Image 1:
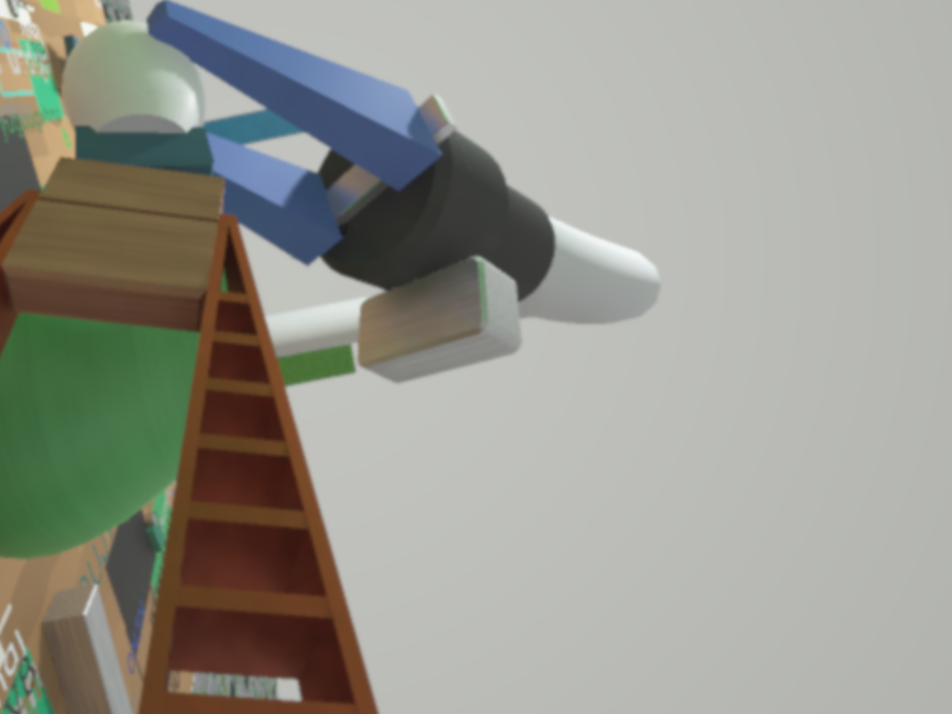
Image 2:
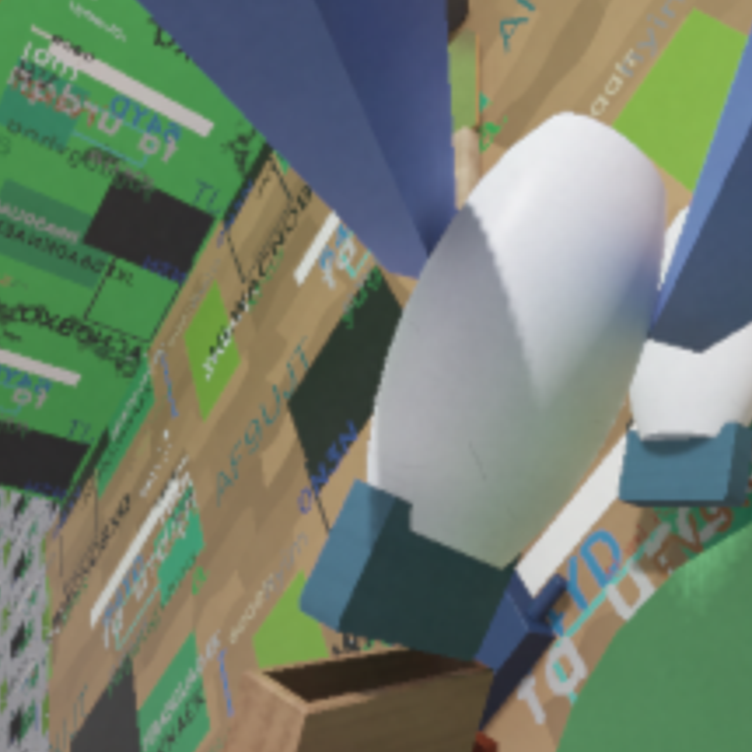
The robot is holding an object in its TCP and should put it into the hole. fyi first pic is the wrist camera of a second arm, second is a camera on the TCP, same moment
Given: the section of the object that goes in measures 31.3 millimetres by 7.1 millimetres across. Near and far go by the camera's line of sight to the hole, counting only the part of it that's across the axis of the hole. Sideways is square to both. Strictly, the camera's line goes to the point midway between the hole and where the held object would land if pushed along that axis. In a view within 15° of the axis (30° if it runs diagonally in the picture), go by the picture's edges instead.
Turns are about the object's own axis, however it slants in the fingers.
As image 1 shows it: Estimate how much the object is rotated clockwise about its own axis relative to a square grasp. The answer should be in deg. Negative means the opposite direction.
-29

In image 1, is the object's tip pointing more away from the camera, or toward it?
Toward
